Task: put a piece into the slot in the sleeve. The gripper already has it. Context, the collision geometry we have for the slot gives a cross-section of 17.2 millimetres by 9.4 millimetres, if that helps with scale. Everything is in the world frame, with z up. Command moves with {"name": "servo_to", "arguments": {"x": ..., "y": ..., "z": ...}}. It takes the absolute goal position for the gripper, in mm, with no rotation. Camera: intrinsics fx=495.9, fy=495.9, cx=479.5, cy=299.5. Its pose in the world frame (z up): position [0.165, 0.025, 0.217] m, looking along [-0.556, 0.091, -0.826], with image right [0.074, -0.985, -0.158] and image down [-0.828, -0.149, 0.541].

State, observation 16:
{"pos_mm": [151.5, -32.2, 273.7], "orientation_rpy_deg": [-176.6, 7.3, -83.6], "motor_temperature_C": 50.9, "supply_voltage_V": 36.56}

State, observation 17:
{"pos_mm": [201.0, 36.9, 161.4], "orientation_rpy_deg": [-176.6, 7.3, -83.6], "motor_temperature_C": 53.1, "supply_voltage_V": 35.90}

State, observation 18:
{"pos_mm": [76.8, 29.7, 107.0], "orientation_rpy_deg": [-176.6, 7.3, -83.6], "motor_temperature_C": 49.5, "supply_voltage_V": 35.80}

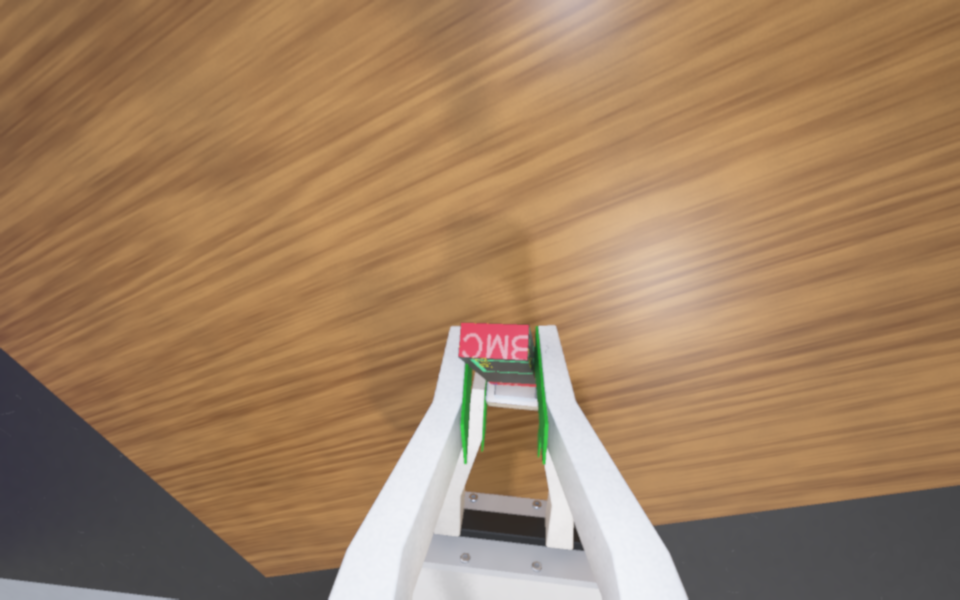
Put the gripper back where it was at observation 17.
{"name": "servo_to", "arguments": {"x": 201.0, "y": 36.9, "z": 161.4}}
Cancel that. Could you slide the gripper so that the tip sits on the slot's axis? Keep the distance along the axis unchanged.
{"name": "servo_to", "arguments": {"x": 76.1, "y": 28.4, "z": 107.8}}
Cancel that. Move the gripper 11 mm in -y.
{"name": "servo_to", "arguments": {"x": 76.8, "y": 18.7, "z": 107.0}}
